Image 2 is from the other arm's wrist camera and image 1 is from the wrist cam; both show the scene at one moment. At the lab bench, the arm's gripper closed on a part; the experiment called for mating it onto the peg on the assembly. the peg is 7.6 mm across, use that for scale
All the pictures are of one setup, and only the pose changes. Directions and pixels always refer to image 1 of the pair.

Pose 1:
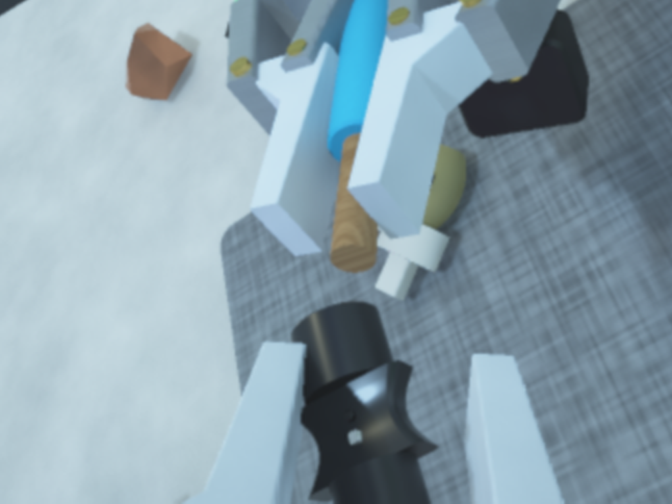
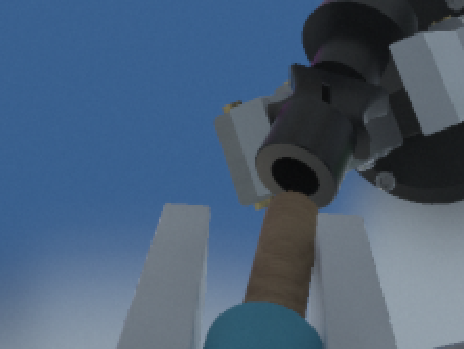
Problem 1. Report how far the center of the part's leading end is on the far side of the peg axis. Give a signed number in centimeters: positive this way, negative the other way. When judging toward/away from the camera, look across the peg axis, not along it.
-0.10
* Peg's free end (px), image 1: [353, 259]
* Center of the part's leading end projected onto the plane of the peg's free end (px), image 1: [341, 254]
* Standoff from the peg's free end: 1.24 cm

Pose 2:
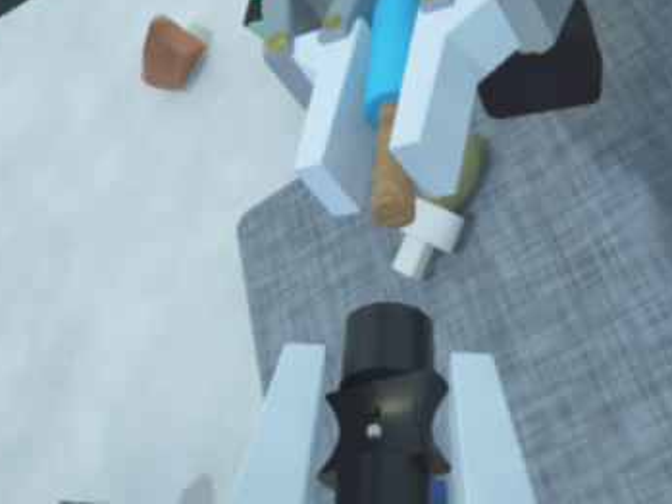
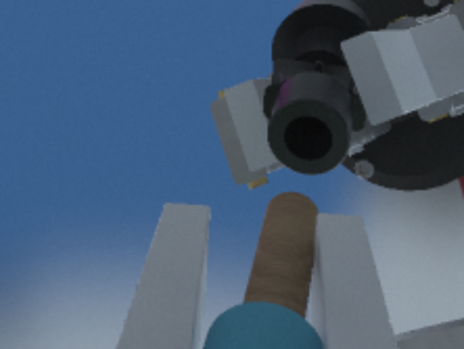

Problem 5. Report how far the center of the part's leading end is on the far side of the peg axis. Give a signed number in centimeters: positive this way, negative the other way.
0.00
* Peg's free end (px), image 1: [393, 215]
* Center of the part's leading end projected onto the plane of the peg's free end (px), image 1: [393, 215]
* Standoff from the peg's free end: 2.10 cm

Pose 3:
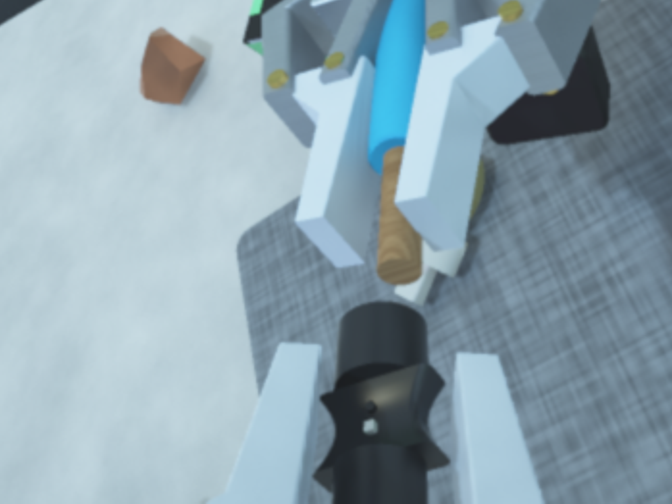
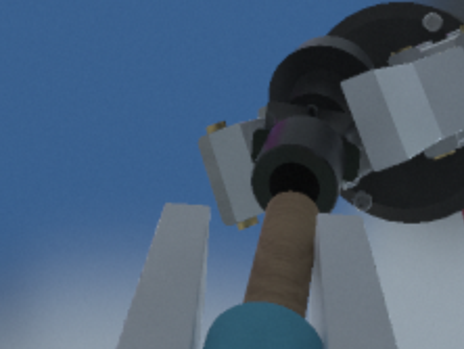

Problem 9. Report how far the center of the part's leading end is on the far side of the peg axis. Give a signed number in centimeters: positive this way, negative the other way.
-0.21
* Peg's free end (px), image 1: [399, 272]
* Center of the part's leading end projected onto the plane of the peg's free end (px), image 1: [385, 263]
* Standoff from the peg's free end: 1.15 cm

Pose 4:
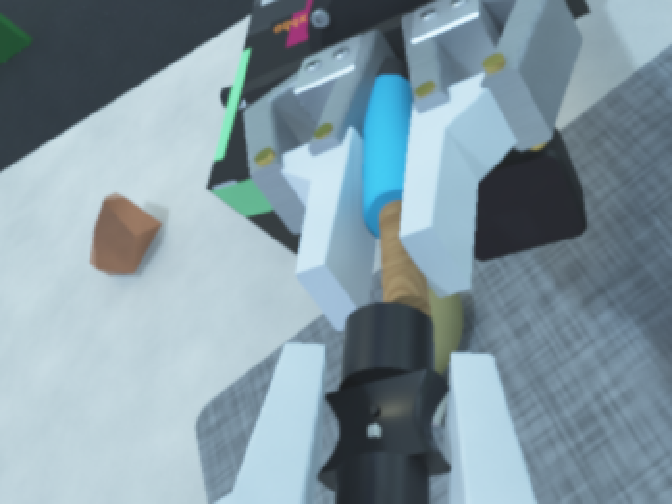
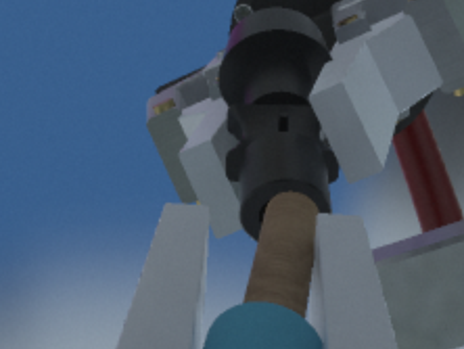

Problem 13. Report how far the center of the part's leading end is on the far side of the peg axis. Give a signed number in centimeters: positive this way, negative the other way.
-0.32
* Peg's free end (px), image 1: [407, 313]
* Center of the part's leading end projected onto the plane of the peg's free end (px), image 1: [387, 299]
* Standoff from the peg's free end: 0.57 cm

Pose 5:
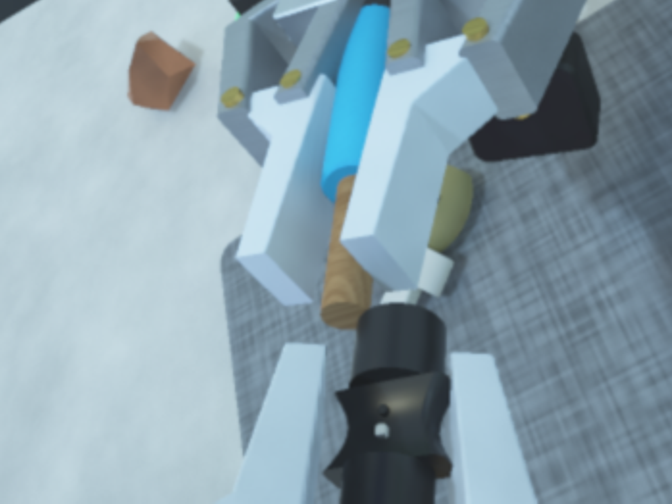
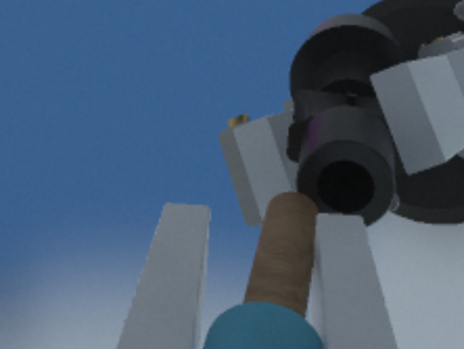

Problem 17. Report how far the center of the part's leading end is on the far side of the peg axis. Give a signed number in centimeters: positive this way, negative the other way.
0.11
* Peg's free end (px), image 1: [345, 316]
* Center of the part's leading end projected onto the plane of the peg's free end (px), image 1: [402, 324]
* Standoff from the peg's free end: 0.04 cm
